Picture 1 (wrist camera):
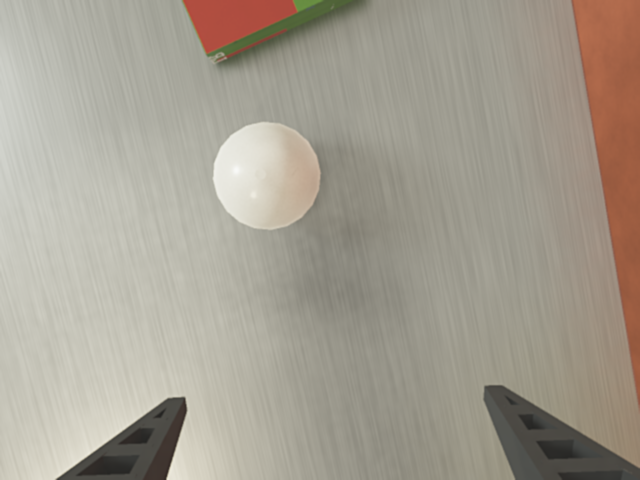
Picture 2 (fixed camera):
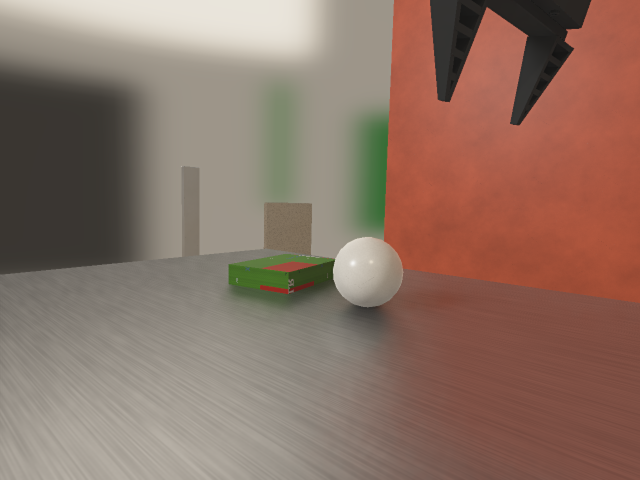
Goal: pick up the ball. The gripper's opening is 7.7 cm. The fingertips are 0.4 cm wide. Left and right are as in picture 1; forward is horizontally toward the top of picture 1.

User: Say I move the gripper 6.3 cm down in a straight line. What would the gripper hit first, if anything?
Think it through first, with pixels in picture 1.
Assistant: Path of the gripper's tip: [334, 398] to [331, 331]
Height above the table: 12.3 cm to 6.0 cm
Nothing is in the way.
Answer: Nothing
